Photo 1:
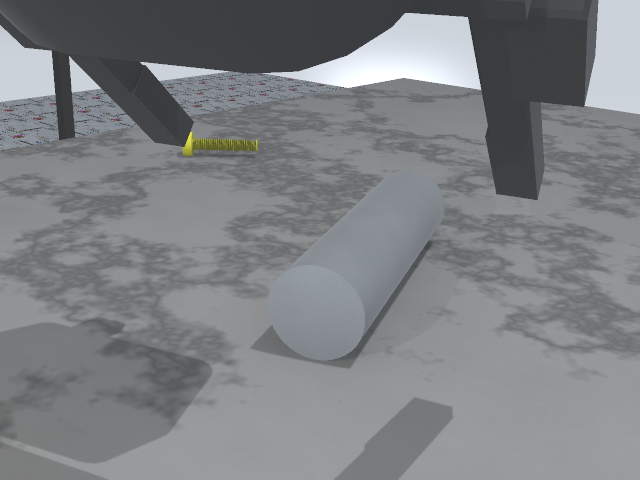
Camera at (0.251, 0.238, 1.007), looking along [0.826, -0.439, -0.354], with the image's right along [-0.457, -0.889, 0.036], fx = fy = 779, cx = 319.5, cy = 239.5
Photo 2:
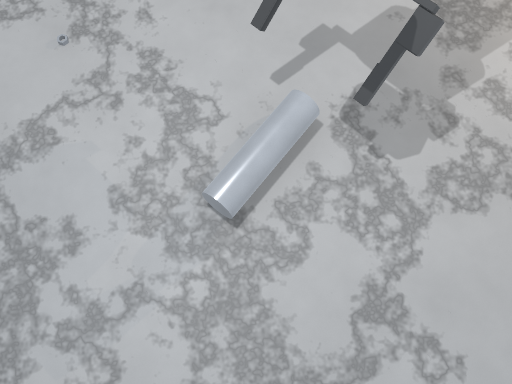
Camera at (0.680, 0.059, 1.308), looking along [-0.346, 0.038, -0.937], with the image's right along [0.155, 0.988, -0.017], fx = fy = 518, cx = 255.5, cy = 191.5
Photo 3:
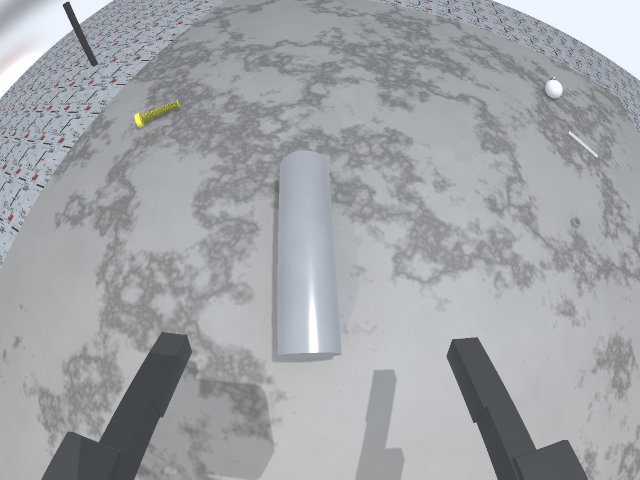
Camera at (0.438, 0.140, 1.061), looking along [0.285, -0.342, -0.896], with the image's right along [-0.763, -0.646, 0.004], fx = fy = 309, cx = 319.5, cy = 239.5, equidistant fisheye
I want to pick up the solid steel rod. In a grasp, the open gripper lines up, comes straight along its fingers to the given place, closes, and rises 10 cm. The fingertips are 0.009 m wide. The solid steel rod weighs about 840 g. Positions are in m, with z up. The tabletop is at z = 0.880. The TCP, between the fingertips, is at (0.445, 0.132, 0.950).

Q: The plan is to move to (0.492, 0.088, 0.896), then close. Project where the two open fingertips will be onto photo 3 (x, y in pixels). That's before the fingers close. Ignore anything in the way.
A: (227, 249) and (388, 252)

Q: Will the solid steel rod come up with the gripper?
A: Yes.
